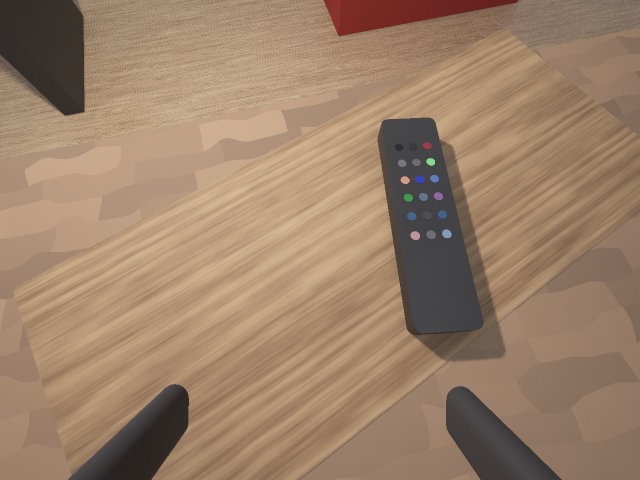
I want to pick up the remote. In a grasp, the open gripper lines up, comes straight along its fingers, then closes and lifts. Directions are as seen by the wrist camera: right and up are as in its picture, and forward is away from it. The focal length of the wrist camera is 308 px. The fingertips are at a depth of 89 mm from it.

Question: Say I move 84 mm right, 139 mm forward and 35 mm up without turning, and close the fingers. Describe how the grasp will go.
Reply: It's held firmly, and lifts cleanly.

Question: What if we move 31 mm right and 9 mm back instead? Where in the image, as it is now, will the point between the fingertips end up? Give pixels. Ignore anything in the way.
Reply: [438, 429]

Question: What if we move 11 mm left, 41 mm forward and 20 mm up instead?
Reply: [291, 310]

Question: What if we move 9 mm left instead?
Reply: [287, 411]

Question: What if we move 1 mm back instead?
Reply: [317, 412]
